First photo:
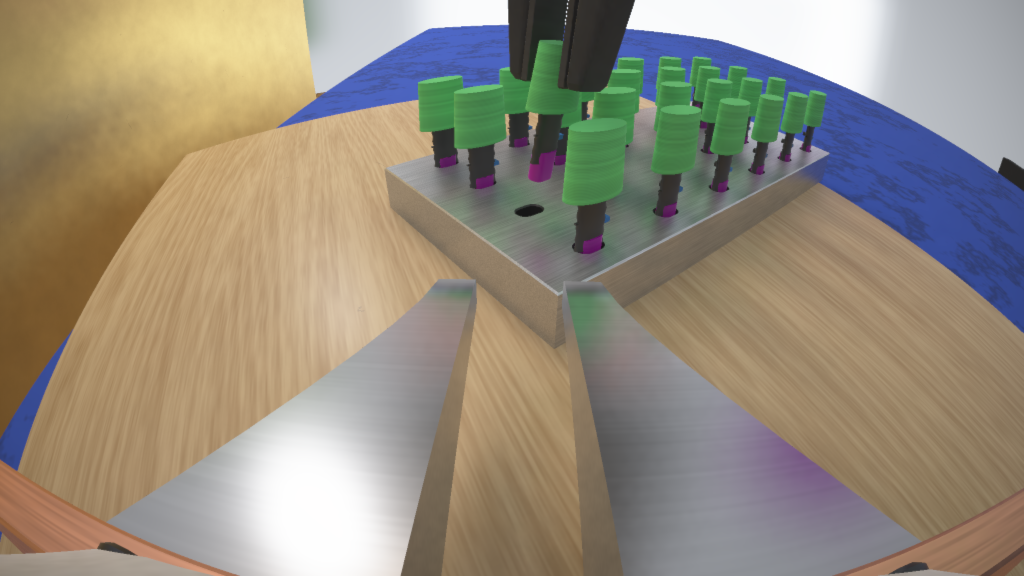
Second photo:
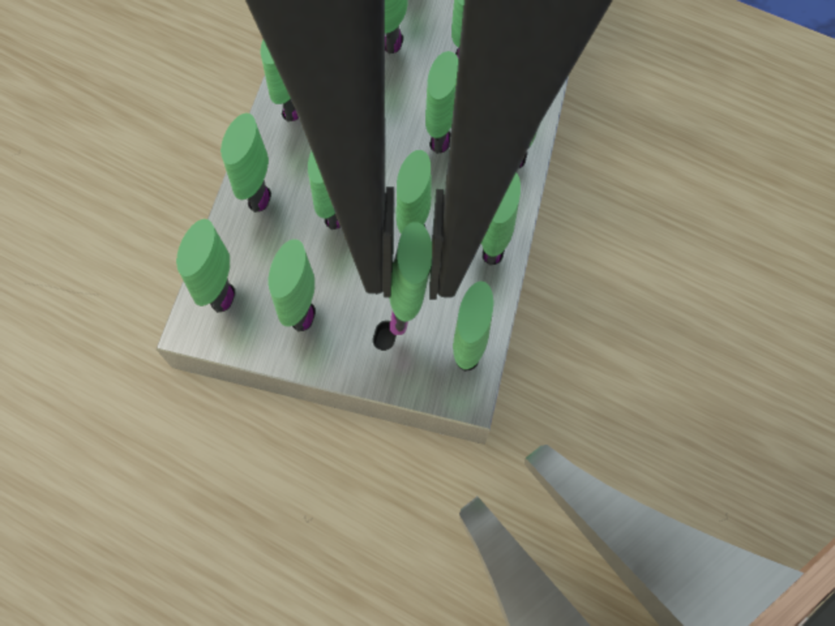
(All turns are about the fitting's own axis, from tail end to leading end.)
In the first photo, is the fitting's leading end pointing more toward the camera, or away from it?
away
